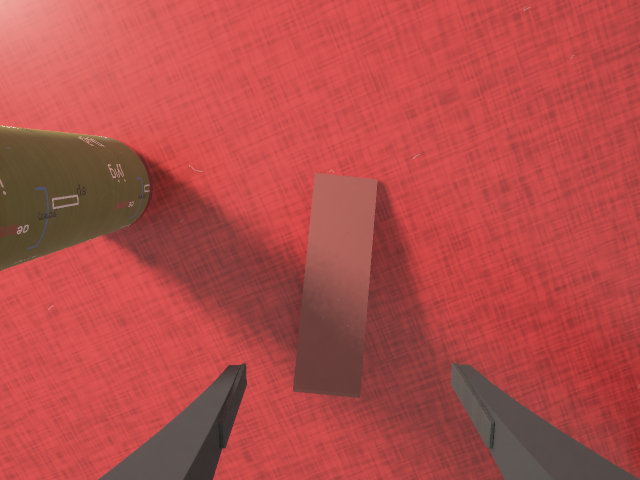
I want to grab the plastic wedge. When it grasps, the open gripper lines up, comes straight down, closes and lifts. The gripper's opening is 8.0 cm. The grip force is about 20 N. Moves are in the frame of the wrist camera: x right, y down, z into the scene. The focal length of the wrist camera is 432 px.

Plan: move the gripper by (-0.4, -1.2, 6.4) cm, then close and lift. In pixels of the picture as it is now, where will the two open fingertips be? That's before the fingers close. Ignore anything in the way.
(260, 314) and (408, 314)

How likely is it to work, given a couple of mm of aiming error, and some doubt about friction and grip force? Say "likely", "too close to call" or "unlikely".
too close to call
